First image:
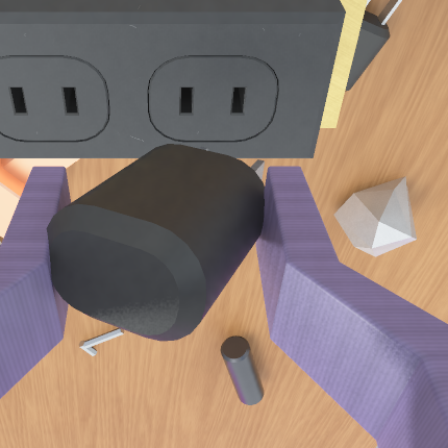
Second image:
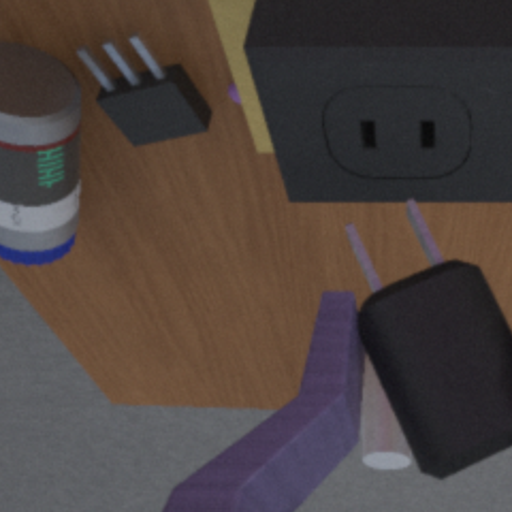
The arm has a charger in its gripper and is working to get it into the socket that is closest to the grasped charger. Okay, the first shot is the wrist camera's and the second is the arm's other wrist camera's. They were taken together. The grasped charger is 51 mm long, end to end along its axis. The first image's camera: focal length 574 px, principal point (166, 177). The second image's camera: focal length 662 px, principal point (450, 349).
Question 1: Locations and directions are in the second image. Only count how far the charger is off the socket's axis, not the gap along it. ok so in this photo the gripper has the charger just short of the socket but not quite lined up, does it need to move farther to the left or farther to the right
farther to the right

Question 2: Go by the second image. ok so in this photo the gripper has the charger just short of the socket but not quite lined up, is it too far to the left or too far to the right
too far to the left

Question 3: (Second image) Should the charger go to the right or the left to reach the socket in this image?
The right

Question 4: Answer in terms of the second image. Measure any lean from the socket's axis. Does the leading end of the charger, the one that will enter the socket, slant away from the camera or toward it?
toward

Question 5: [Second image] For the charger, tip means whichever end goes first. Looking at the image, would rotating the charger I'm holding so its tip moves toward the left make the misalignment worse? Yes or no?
Yes

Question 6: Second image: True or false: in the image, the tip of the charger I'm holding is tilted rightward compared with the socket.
False

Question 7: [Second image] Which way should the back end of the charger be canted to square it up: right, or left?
It should be canted left.
